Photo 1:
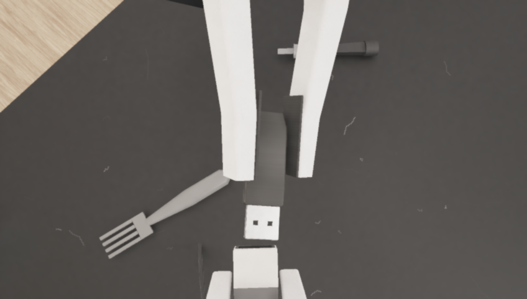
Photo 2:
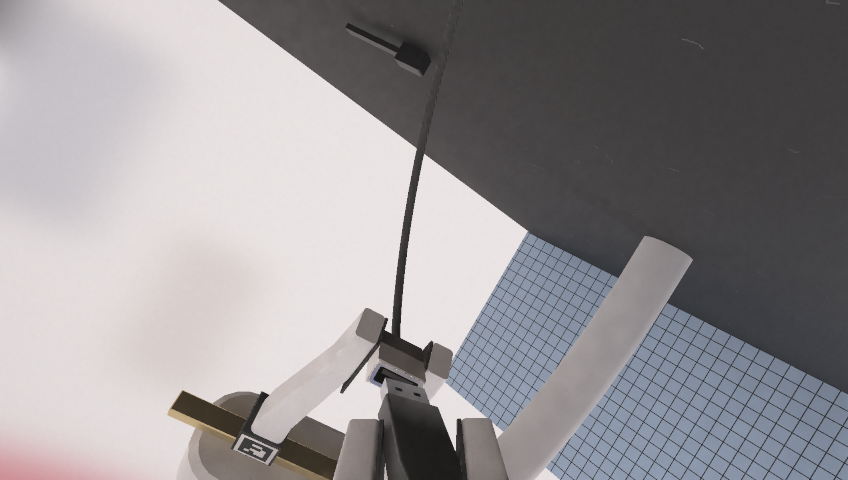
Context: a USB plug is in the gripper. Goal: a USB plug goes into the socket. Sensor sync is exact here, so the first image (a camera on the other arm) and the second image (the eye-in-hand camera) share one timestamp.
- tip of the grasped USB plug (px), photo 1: [260, 239]
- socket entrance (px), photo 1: [255, 247]
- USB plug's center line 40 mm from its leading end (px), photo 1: [267, 132]
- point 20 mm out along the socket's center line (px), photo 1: [254, 191]
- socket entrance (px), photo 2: [395, 382]
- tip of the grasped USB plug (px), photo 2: [402, 389]
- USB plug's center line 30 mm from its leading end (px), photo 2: [418, 450]
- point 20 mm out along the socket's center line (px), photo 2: [396, 419]
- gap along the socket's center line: 2.8 mm
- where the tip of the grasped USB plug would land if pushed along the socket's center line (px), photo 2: [402, 385]
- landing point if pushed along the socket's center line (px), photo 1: [261, 246]
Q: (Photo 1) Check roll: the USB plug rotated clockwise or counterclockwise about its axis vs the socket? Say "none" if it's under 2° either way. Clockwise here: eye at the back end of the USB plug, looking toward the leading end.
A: counterclockwise
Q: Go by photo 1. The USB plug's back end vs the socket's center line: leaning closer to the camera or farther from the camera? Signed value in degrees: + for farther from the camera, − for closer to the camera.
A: 4.2
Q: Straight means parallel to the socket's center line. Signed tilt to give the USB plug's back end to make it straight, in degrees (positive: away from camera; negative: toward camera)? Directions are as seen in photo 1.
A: -4.2°
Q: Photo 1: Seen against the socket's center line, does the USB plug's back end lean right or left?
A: right
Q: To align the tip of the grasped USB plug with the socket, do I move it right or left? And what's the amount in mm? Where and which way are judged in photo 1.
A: left, 2.1 mm
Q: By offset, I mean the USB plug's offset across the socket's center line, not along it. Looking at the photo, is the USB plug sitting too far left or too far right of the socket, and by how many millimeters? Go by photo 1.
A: Too far right, 2.1 mm
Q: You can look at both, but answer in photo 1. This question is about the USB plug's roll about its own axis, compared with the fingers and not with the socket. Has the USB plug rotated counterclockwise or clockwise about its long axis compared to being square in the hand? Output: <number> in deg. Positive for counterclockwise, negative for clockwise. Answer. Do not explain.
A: -21.3
